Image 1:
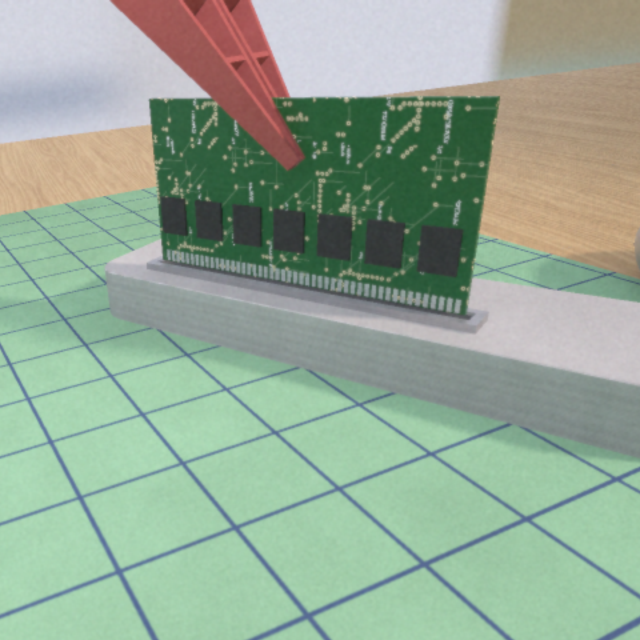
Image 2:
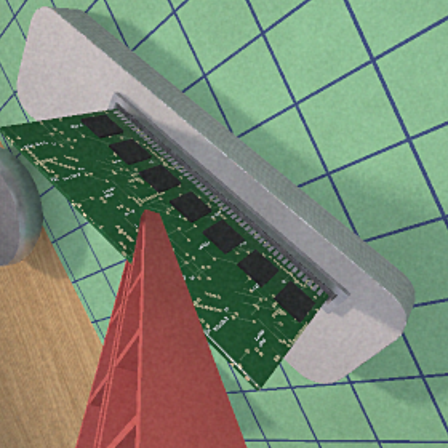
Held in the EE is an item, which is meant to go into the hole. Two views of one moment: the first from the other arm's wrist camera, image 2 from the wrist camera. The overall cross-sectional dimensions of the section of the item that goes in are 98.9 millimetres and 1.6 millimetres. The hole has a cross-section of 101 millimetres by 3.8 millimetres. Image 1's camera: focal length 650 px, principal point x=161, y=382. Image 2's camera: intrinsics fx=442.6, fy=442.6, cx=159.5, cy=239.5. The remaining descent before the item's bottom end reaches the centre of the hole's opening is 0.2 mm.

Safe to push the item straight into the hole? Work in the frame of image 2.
Yes. It's lined up and straight, so push it straight in.
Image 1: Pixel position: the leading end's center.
x=292, y=282
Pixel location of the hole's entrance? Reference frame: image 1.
x=292, y=283
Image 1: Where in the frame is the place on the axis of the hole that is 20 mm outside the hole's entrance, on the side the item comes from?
x=293, y=216
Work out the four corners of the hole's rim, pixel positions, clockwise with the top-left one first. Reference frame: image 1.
x=159, y=261, x=166, y=258, x=470, y=313, x=465, y=318
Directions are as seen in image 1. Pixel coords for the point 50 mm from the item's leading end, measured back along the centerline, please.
x=294, y=100
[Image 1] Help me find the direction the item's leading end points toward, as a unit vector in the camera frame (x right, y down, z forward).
[0.08, 0.87, 0.48]
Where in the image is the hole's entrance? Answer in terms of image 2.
x=213, y=195
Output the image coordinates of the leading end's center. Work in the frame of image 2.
x=213, y=195
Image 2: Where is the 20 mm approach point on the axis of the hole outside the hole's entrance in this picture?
x=181, y=211
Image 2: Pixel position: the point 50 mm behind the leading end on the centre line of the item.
x=116, y=244
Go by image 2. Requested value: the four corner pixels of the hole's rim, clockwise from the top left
x=117, y=104, x=333, y=294, x=325, y=301, x=114, y=113
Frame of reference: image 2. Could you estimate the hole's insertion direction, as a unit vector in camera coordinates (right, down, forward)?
[0.59, -0.33, 0.74]
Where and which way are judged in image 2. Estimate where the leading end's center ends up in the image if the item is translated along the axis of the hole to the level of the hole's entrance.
x=213, y=195
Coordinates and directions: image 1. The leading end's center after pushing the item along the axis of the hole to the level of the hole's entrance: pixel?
x=292, y=283
